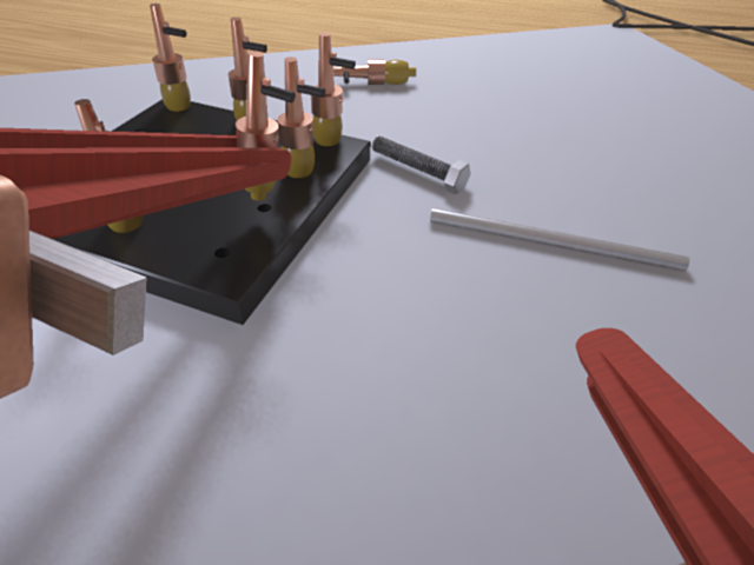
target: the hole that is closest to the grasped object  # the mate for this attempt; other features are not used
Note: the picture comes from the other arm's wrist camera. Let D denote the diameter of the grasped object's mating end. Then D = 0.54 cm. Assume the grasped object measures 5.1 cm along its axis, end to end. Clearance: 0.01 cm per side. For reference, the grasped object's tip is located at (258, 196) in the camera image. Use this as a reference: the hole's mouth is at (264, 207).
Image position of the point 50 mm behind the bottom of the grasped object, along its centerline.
(255, 57)
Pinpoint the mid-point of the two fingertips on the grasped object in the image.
(266, 156)
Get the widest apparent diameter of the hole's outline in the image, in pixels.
15 px
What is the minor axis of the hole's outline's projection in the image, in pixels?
8 px
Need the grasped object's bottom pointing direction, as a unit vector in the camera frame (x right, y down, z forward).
[-0.12, 0.74, 0.67]
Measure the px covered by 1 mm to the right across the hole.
2.7
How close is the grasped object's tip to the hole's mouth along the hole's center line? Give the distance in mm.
8.0 mm
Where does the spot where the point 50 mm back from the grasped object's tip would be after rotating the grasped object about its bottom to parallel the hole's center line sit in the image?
(238, 58)
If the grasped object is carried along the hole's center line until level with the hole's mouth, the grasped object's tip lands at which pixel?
(261, 214)
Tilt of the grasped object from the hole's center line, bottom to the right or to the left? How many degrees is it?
Left, 5.8°
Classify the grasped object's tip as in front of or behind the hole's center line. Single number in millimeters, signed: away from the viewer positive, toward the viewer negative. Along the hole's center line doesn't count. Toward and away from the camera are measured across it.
-4.0
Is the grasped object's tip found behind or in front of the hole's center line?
In front
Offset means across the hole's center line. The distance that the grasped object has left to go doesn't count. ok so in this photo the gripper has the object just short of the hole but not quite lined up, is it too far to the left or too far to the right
too far to the left
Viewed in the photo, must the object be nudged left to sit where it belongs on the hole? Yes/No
No
